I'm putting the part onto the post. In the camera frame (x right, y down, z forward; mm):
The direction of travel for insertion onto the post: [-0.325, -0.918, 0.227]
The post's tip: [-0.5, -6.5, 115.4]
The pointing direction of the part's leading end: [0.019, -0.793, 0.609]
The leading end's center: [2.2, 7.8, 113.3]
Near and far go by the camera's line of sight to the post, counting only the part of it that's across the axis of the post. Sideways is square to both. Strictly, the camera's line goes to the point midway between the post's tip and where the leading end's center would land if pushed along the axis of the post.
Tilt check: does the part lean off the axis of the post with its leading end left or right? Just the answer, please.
Right
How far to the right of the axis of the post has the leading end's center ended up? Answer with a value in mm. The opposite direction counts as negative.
-2
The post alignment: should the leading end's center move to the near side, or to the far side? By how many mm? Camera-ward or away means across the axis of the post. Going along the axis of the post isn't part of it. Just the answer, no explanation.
1 mm to the near side
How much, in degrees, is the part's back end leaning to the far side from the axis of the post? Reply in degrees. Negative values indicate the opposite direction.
-26.4
